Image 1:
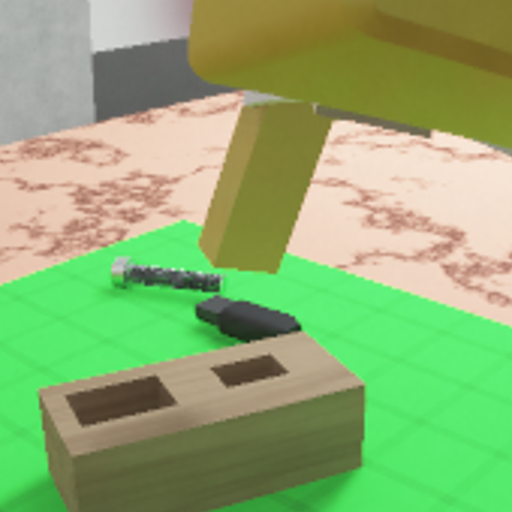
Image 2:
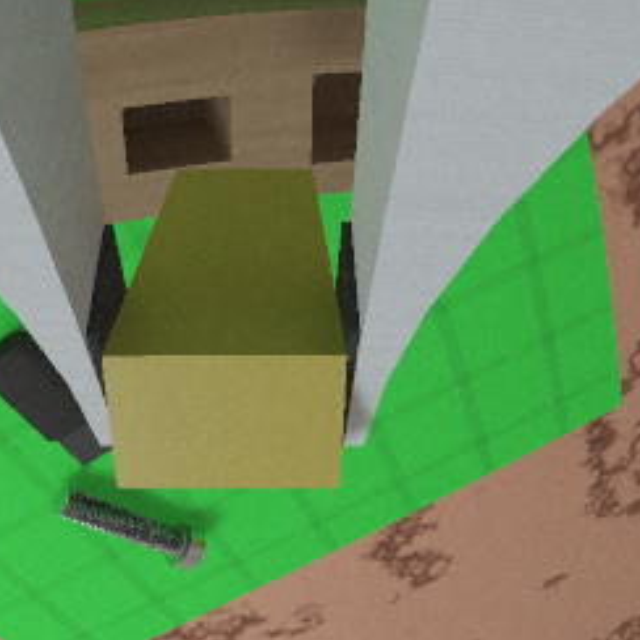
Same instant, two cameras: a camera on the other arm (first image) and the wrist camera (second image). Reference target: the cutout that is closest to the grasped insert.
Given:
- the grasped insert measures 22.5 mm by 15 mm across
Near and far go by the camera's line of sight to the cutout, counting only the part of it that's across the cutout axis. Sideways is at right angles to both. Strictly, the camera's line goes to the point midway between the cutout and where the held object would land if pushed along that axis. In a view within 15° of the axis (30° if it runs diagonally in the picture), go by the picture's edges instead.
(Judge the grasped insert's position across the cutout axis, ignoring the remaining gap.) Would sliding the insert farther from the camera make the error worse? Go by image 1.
No
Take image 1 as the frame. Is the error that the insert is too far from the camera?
No
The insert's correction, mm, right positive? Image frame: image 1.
3.5 mm
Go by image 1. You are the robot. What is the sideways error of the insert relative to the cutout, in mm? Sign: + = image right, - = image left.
-3.5 mm
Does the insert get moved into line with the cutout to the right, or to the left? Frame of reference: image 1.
right
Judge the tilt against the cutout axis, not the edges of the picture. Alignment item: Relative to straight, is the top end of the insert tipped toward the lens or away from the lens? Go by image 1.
The top end is tipped 3° toward the lens.
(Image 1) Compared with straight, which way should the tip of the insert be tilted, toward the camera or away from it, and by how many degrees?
Toward the camera, 3°
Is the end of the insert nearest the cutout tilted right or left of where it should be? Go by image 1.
left
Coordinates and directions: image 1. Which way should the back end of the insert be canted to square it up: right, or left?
It should be canted left.
